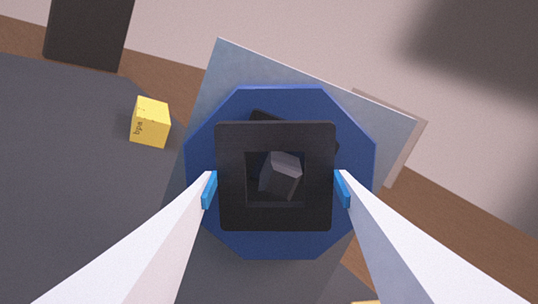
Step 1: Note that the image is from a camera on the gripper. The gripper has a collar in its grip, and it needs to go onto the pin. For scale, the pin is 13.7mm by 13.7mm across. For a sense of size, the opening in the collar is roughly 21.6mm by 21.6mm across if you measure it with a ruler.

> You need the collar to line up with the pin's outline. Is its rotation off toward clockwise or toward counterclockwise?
It's off toward counterclockwise.
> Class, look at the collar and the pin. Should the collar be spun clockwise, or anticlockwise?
clockwise
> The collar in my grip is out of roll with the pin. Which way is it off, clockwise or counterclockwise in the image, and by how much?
Counterclockwise, by 23°.
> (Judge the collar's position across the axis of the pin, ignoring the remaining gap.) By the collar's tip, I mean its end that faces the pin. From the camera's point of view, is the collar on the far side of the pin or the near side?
The near side
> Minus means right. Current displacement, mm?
1.8 mm
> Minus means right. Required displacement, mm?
-1.8 mm
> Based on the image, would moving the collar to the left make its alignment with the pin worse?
Yes
